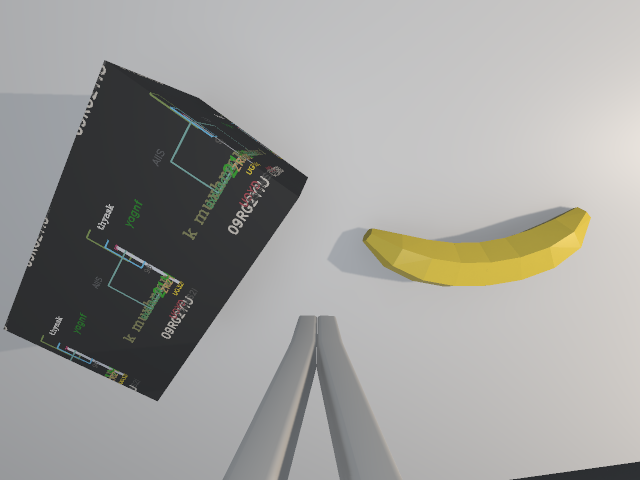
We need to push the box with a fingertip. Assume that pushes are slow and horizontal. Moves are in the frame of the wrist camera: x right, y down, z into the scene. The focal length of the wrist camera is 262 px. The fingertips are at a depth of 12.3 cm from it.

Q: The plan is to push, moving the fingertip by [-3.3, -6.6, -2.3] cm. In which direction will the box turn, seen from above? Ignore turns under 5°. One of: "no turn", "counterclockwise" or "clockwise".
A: counterclockwise

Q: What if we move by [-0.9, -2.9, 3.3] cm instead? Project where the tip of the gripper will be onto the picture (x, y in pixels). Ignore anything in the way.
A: [303, 262]

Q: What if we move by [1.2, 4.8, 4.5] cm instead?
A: [336, 381]
